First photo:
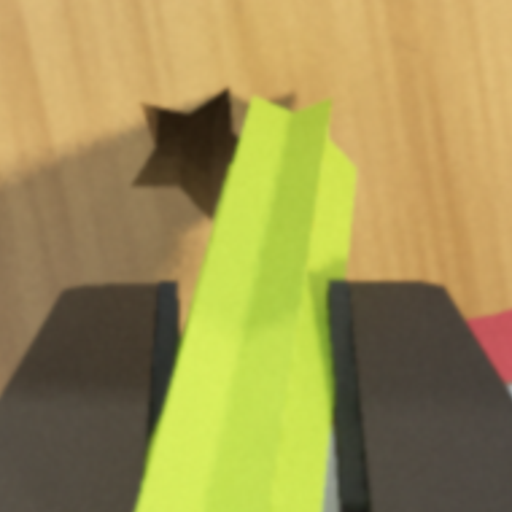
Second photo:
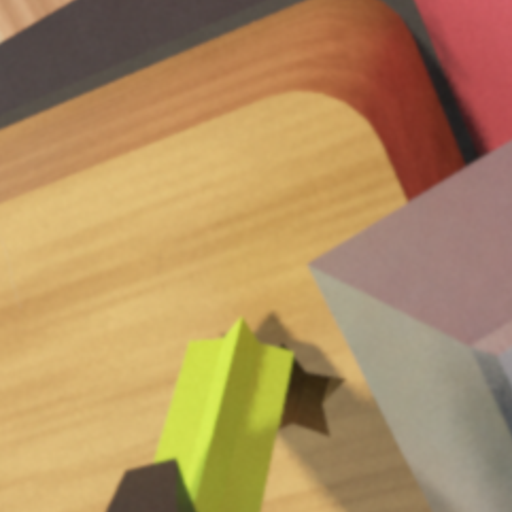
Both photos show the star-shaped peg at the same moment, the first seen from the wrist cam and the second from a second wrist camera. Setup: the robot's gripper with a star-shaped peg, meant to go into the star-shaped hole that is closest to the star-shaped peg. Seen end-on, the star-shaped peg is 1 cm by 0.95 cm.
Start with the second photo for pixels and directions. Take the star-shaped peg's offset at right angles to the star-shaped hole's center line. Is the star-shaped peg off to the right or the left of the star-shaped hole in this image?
The left
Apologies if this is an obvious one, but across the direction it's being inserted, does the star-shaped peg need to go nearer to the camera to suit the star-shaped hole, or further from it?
further
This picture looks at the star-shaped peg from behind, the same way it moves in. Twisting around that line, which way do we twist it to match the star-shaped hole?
Counterclockwise.
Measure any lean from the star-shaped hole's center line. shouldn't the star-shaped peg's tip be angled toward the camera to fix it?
no
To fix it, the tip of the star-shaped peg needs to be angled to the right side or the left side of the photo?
It needs to be angled to the right side.
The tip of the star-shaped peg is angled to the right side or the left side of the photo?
It is angled to the left side.
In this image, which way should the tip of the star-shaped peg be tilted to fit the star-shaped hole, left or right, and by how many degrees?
Right, 4 degrees
